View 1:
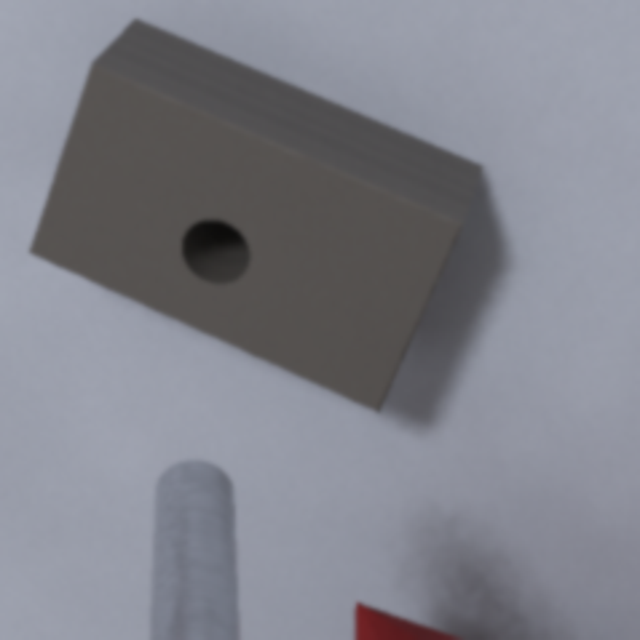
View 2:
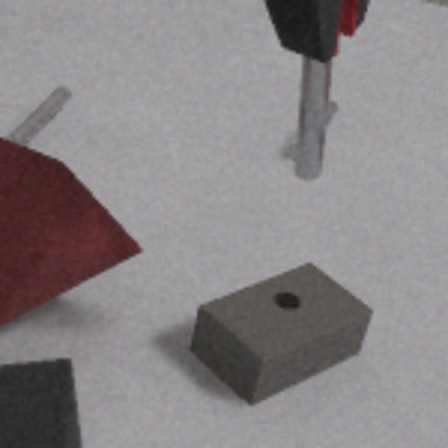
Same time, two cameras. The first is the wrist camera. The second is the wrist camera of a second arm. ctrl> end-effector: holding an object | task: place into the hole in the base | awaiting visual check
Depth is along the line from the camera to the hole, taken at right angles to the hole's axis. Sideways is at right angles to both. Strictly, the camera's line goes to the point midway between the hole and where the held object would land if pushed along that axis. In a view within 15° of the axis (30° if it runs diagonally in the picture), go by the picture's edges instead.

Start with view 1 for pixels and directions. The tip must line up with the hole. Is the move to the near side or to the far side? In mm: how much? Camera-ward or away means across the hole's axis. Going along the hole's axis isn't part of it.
Far side, 5 mm

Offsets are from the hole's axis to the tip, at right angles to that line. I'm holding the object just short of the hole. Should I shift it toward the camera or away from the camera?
I should shift it away from the camera.
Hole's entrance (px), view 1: (215, 251)
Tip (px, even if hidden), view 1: (194, 487)
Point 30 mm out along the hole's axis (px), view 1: (130, 389)
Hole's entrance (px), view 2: (286, 300)
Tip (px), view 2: (307, 173)
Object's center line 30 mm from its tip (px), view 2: (316, 74)
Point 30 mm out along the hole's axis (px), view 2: (310, 207)
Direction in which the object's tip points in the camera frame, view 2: [0.12, 0.62, 0.78]
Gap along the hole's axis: 44 mm
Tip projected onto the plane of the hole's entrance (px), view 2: (271, 319)
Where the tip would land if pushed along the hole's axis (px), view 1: (308, 259)

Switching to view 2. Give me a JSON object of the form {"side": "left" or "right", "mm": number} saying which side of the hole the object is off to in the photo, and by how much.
{"side": "left", "mm": 3}

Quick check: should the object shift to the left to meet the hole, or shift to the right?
It should shift to the right.
